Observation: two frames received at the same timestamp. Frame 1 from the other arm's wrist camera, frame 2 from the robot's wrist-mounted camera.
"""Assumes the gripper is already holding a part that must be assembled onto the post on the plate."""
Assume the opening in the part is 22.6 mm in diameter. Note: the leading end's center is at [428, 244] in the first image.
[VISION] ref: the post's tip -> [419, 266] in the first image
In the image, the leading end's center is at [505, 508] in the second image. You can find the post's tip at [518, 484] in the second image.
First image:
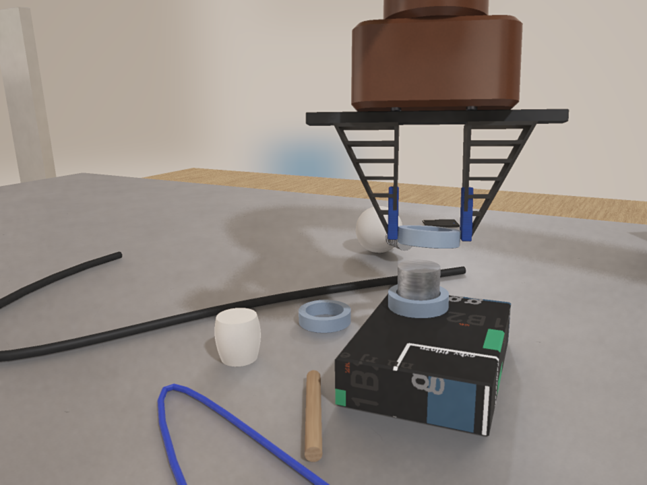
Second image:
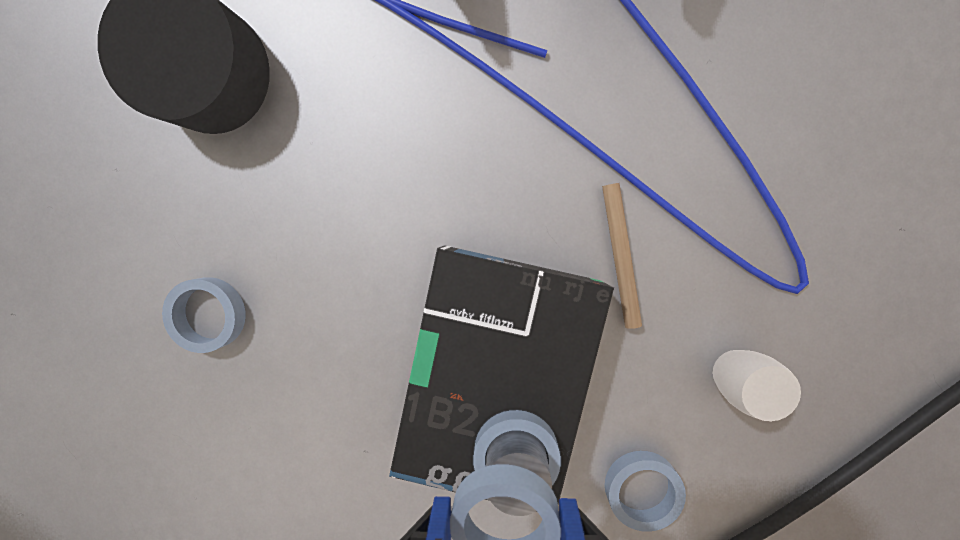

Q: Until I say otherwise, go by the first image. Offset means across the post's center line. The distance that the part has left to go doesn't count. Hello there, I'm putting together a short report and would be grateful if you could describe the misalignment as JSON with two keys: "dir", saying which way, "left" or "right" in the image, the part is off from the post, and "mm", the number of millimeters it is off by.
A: {"dir": "right", "mm": 4.2}
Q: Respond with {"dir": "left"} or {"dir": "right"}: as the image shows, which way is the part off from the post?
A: {"dir": "right"}
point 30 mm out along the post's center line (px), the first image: [420, 208]
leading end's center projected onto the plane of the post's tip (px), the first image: [427, 266]
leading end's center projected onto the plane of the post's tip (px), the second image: [505, 484]
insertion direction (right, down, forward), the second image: [0.05, -0.10, 0.99]
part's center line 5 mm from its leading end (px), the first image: [429, 234]
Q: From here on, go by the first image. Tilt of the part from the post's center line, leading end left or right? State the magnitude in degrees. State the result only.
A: left, 3°
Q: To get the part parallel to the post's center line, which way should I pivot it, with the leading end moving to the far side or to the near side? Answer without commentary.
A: far side
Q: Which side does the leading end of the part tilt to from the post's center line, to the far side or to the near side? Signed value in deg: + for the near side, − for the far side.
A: 9
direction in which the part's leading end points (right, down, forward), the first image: [-0.06, 0.99, 0.13]
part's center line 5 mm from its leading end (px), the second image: [504, 522]
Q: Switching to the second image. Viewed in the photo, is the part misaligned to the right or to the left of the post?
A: Left
